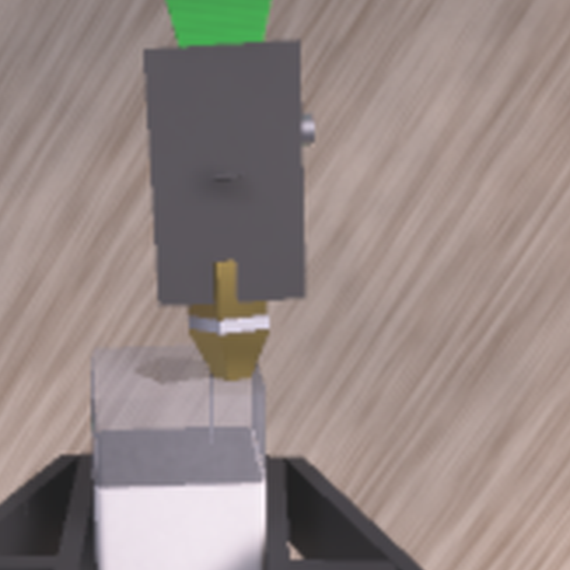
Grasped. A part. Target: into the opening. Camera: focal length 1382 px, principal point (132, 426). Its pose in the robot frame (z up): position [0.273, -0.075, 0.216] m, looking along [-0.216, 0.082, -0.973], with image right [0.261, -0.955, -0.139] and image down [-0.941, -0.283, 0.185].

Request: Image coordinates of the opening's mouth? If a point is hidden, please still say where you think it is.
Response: (175, 369)
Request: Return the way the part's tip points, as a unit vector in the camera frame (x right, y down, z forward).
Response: [0.06, 0.97, 0.25]
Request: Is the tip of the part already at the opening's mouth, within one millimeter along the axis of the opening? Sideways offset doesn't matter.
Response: yes
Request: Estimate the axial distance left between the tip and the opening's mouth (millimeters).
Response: 0.3 mm
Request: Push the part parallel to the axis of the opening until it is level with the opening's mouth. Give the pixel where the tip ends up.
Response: (234, 380)
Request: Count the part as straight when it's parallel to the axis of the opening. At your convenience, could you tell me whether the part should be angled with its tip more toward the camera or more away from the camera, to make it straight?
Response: Away
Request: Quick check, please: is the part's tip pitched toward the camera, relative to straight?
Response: Yes
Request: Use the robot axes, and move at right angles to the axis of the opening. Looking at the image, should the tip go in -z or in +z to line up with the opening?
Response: -z
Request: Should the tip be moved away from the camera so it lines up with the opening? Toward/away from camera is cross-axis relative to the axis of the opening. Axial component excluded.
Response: yes
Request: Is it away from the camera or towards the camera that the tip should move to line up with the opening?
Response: away
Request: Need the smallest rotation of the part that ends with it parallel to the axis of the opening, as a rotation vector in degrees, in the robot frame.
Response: [2, -5, -3]
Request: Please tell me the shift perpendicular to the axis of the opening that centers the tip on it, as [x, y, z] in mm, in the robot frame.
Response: [-0.9, 4.6, -2.3]
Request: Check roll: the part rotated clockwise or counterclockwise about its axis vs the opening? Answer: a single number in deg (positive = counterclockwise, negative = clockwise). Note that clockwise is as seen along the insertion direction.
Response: -2
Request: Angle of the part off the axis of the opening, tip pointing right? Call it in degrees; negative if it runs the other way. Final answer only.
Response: 2
